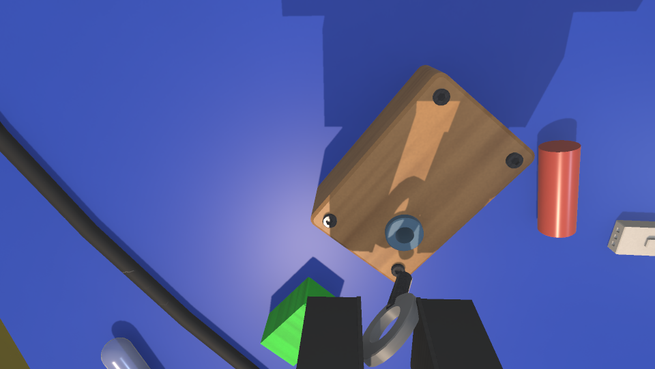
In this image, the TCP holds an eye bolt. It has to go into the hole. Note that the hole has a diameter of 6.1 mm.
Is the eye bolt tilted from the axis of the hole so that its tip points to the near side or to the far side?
Far side
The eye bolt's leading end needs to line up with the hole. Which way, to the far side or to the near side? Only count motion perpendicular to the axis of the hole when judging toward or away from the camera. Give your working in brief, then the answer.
Tip at (404, 277), hole at (404, 235)
Gap along the axis ≈ 4.5 mm
Pushed straight in, it lands at (403, 269)
Its miss has a component of 33.2 px to the far side
Scale that way ≈ 2.59 px/mm
Offset = 33.2 / 2.59 = 12.8 mm
So: Near side
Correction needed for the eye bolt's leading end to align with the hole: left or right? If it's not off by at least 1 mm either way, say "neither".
Right
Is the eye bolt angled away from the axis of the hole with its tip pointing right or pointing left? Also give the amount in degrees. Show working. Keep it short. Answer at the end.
Tip at (404, 277)
30 mm back along its center line: (383, 343)
If it were straight, that would be at (420, 349)
The difference has a component of 34.0 px left
At about 3.94 px/mm, that's 34.0 / 3.94 = 8.6 mm
Its back end leans asin(8.6 / 30) = 17° that way, so its tip points right
So: 17° right
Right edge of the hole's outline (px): (414, 233)
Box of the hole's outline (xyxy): [395, 227, 414, 243]
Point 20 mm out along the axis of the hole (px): (413, 272)
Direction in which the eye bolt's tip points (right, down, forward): [0.36, -0.35, 0.87]
